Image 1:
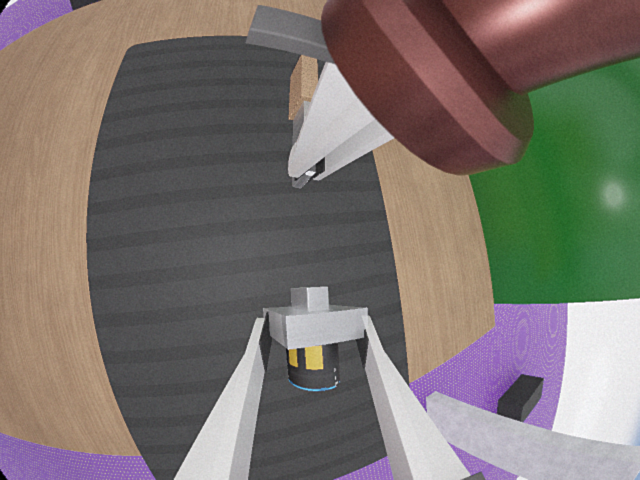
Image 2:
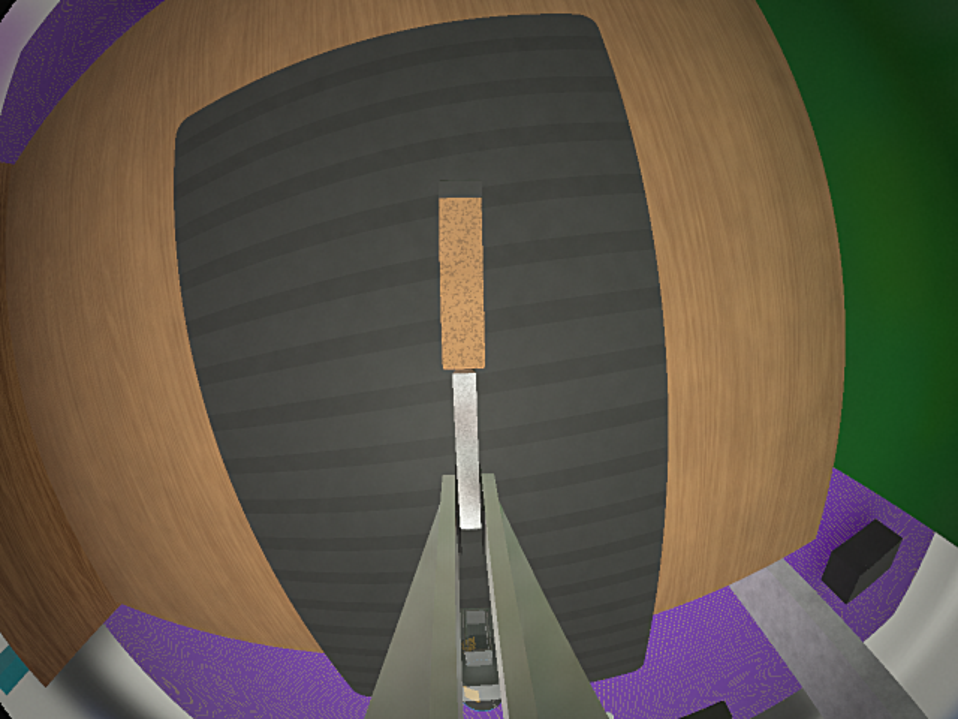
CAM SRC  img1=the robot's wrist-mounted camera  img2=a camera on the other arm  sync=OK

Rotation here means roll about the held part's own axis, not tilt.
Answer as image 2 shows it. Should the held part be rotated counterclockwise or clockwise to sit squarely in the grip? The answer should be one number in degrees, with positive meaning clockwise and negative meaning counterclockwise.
22
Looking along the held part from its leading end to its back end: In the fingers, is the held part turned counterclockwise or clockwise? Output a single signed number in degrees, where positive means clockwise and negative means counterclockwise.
-22
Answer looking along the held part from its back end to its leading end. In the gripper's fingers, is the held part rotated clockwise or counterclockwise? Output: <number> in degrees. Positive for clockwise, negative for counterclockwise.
22
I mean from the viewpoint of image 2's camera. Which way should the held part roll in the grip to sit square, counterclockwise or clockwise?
clockwise
